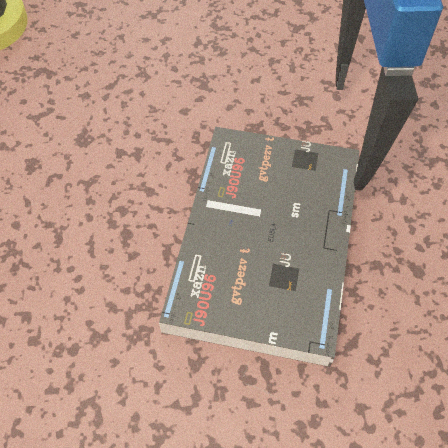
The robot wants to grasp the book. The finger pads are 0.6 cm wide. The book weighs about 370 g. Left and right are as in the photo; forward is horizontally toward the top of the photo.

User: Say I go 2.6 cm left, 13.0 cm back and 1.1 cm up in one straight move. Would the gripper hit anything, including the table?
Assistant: No.
